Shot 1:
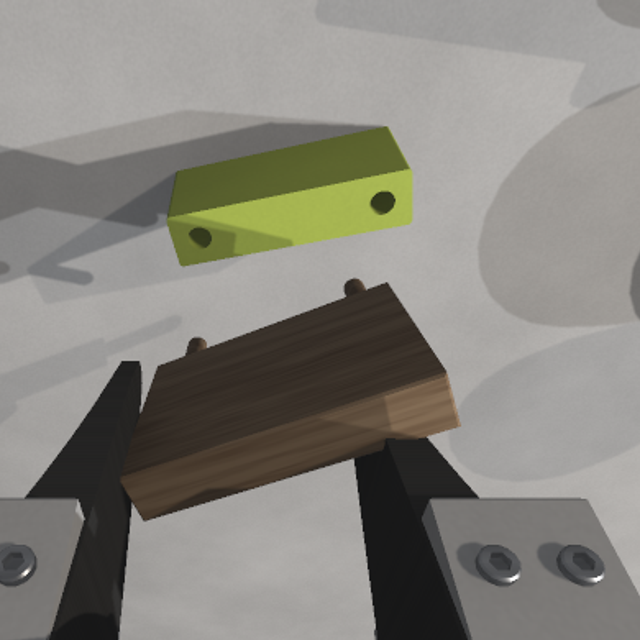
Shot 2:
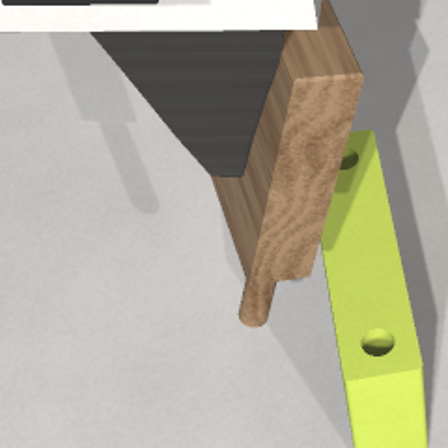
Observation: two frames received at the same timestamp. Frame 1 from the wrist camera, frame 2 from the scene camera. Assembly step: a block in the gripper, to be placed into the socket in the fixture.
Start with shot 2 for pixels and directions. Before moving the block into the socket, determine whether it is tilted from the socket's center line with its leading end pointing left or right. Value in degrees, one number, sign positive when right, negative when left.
-15
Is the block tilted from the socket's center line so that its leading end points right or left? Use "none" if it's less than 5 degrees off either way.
left
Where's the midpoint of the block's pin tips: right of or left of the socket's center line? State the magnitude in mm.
20.2 mm left
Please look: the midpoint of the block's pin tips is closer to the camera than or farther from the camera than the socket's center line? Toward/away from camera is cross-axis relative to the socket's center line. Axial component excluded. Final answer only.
farther
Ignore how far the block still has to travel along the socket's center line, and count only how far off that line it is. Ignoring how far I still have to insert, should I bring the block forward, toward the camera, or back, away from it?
I should bring it forward.
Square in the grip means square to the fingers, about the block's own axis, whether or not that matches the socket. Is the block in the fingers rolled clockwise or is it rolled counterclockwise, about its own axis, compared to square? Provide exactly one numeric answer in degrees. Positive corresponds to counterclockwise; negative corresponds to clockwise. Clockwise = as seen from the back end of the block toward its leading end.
22
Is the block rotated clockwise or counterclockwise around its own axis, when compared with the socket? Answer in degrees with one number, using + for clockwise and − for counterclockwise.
-11
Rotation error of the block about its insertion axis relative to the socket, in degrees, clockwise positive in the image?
-11
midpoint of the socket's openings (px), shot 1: (288, 221)
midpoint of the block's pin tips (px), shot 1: (273, 316)
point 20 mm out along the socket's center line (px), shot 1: (295, 275)
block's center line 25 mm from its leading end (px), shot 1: (276, 365)
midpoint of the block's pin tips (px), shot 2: (219, 222)
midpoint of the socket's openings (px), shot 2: (359, 245)
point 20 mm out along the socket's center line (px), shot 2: (349, 156)
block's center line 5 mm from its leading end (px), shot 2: (223, 200)
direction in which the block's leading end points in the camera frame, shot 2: [-0.24, 0.66, 0.71]
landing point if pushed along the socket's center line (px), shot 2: (222, 233)
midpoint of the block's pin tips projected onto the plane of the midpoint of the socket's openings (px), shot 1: (272, 309)
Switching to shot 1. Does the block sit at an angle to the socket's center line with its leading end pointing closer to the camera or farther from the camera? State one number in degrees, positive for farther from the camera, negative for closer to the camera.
15
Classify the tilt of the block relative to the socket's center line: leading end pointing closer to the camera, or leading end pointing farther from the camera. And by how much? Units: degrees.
15 degrees farther
